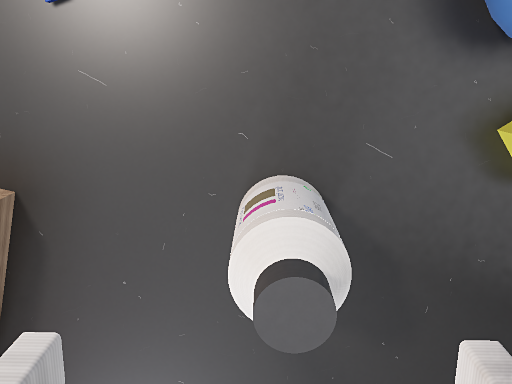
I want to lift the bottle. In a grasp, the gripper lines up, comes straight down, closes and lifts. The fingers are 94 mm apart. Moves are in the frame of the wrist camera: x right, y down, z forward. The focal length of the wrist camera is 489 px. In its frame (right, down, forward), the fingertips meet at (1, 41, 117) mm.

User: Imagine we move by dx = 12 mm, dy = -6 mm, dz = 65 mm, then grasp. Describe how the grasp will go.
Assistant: It's held firmly, and lifts cleanly.

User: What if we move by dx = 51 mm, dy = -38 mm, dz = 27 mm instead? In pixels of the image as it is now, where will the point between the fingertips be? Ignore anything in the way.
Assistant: (431, 202)

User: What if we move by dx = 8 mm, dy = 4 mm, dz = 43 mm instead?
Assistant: (283, 327)

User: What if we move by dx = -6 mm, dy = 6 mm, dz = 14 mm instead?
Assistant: (236, 366)

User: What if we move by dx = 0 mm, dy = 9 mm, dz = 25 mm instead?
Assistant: (258, 363)
